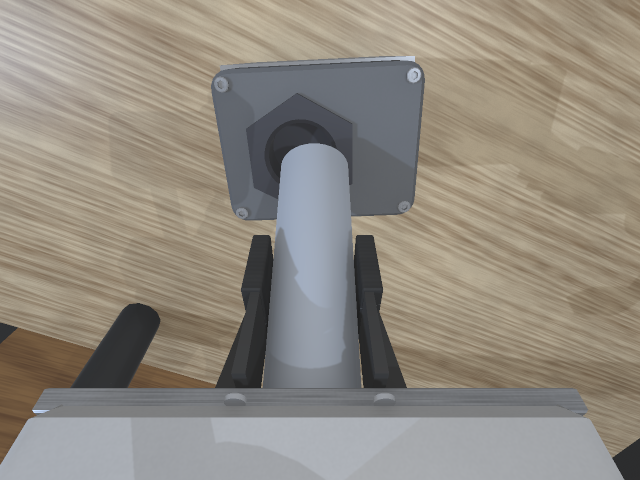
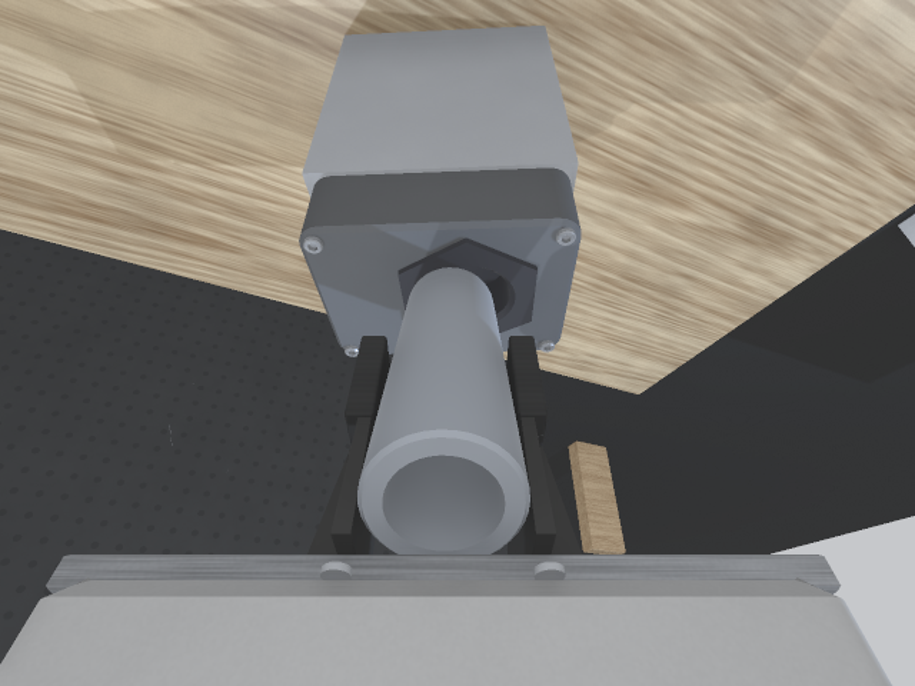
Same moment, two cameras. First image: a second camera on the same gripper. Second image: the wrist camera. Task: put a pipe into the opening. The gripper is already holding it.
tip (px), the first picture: [314, 169]
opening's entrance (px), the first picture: [301, 157]
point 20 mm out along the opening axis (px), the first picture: [298, 170]
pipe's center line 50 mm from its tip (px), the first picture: [313, 269]
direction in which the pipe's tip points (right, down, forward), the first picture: [0.00, -0.84, 0.54]
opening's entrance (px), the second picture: [468, 299]
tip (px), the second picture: [450, 309]
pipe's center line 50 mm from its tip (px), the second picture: [448, 379]
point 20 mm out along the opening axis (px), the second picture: [469, 345]
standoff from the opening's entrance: 7 mm
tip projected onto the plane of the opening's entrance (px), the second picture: [450, 293]
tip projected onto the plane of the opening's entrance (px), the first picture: [314, 164]
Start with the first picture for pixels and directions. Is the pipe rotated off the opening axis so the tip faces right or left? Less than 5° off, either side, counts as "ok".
ok
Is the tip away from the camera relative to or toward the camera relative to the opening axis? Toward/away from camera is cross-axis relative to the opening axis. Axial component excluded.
away
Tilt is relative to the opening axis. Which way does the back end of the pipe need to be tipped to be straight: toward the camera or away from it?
The back end needs to be tipped toward the camera.
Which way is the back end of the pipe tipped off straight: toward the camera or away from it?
The back end is tipped away from the camera.
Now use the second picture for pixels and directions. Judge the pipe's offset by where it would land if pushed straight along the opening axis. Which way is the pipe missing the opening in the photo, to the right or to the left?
It's missing it to the left.
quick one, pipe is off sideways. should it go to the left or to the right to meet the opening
to the right
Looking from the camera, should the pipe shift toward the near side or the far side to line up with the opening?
Far side
